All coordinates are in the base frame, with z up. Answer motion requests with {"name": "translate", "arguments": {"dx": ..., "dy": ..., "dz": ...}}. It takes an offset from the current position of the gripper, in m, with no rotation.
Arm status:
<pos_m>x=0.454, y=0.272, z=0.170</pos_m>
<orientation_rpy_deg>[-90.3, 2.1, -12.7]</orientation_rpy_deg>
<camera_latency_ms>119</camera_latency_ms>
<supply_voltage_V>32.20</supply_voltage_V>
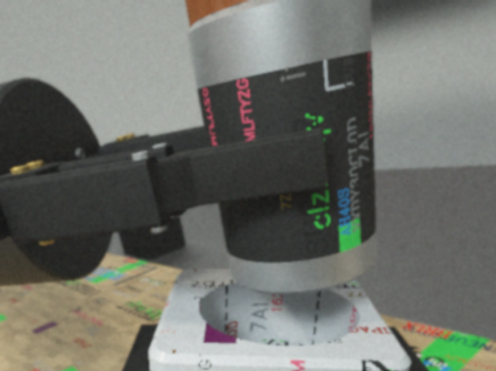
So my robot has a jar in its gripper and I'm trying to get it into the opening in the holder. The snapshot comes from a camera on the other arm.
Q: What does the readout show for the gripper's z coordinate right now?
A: 0.170
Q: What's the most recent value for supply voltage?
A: 32.20 V
